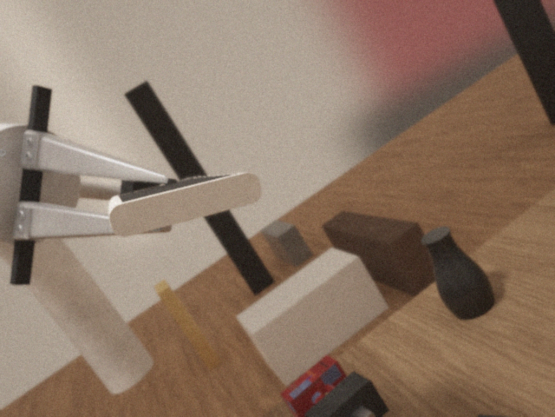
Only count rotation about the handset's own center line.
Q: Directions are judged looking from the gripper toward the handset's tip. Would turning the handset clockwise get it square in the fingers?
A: no

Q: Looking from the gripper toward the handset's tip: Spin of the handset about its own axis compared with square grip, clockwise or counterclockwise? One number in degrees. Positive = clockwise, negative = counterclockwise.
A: 21

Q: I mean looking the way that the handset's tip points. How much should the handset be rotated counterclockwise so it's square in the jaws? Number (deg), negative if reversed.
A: 21

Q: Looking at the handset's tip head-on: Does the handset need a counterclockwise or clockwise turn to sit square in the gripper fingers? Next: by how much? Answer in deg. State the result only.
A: clockwise, 21 degrees
